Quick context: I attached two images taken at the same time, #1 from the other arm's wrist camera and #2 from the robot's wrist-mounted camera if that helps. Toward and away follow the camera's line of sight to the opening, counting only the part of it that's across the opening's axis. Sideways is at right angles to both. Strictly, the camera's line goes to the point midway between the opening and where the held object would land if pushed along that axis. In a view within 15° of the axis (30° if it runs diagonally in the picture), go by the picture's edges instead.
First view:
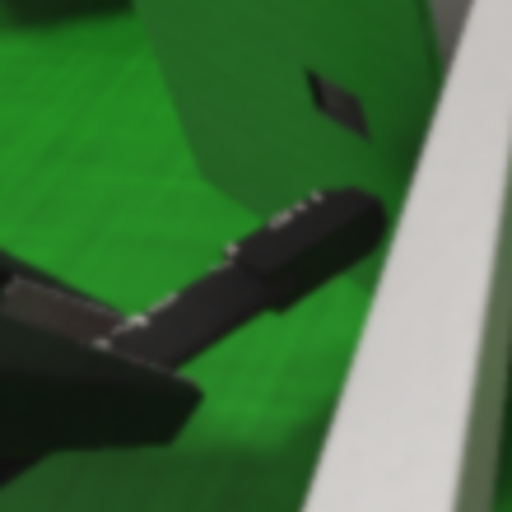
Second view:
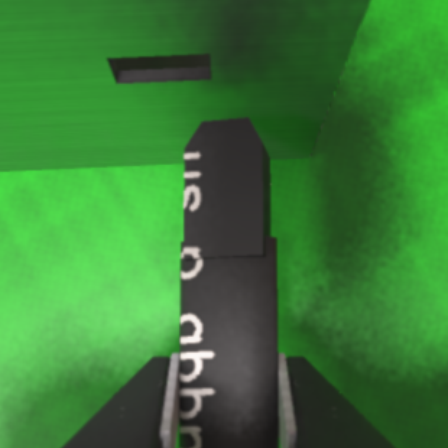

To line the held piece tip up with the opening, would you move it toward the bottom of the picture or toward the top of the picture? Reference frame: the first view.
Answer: Up
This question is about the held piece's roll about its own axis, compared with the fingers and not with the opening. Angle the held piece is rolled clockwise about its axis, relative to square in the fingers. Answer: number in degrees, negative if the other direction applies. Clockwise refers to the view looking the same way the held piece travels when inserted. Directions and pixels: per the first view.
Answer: -12
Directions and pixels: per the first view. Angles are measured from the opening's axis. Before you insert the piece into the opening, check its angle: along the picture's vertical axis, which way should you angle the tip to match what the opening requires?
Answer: Up
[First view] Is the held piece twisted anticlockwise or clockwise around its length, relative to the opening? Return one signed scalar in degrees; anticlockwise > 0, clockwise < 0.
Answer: +12
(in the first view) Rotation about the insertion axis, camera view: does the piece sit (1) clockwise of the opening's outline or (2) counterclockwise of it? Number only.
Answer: 2
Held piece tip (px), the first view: (372, 204)
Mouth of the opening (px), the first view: (337, 104)
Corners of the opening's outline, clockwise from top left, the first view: (304, 68), (359, 99), (370, 141), (316, 110)
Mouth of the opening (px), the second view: (161, 69)
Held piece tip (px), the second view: (228, 124)
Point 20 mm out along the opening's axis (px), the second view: (167, 225)
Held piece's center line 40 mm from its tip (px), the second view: (228, 410)
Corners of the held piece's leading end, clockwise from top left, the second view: (201, 121), (248, 117), (254, 128), (208, 132)
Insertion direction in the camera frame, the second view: [-0.05, -0.99, 0.10]
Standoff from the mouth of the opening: 4 mm
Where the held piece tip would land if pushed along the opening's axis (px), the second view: (227, 100)
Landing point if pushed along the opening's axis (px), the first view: (392, 189)
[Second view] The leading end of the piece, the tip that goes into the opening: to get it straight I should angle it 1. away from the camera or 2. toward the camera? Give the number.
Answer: 2
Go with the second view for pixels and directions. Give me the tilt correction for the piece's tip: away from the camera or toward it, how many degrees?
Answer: Toward the camera, 4°
